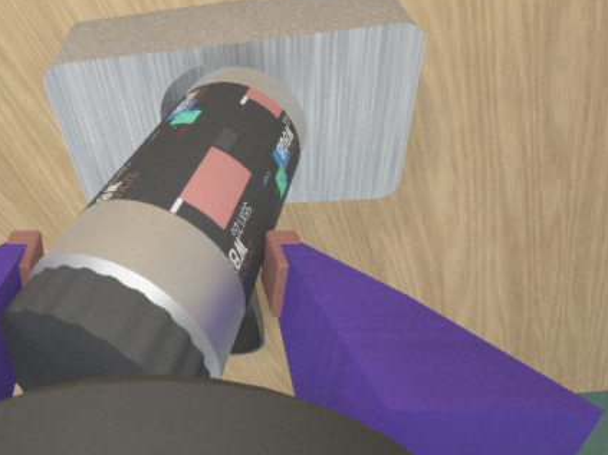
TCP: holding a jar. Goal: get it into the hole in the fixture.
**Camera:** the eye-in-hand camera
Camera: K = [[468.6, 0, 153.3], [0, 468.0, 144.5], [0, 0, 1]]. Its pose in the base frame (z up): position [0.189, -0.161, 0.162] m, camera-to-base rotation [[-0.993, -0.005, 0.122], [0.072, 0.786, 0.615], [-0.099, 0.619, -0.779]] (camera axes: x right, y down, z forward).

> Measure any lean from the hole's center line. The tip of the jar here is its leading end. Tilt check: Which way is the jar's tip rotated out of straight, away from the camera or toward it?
The tip is rotated 7° away from the camera.

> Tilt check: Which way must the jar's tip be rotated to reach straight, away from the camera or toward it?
The tip must be rotated 7° toward the camera.

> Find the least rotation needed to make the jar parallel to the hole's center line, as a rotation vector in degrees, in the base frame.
[-5, -19, 0]

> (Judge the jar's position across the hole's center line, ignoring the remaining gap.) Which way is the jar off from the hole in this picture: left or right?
right

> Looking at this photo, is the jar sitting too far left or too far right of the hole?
It's sitting too far right.

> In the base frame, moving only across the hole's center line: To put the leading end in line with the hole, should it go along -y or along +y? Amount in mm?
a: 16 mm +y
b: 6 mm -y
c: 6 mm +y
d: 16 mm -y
c

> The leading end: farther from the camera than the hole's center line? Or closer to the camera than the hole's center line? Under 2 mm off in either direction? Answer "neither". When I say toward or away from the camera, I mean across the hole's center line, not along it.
Closer

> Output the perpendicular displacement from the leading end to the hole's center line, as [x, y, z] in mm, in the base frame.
[8.8, 6.3, 0.0]

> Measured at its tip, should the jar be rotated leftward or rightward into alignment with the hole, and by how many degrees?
Leftward, 19°

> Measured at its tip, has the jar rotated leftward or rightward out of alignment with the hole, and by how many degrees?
Rightward, 19°
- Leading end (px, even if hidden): (242, 123)
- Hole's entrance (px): (219, 115)
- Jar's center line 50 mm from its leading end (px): (197, 200)
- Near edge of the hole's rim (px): (215, 62)
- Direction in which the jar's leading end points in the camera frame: [0.42, -0.51, 0.75]
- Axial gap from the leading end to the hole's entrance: 15 mm
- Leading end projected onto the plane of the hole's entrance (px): (241, 102)
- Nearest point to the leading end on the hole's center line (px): (219, 136)
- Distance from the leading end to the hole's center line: 11 mm
